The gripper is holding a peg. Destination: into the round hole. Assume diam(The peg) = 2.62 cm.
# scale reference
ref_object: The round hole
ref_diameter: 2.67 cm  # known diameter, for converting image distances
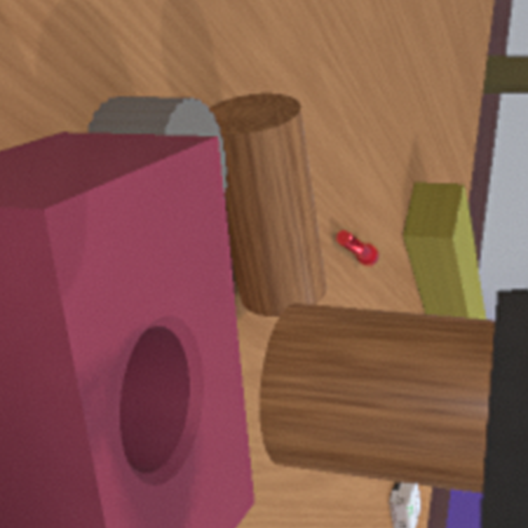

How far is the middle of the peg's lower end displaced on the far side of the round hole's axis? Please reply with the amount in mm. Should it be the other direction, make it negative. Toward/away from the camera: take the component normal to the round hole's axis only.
-10.8

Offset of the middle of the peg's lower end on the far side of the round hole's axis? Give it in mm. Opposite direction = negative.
-10.8

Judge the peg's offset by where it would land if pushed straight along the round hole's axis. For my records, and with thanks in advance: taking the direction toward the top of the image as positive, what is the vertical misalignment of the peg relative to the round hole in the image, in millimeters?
+5.0 mm

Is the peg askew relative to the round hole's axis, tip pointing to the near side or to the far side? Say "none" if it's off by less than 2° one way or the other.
none

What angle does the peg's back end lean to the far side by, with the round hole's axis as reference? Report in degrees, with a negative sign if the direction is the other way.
0.3
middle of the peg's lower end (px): [291, 384]
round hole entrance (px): [165, 401]
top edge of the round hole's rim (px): [173, 327]
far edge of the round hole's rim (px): [198, 403]
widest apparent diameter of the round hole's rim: 148 px
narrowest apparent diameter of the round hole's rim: 71 px
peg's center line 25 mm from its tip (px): [444, 402]
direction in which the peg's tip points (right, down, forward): [-0.96, -0.12, 0.26]
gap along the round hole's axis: 27.6 mm
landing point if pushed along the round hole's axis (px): [137, 368]
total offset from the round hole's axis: 11.9 mm
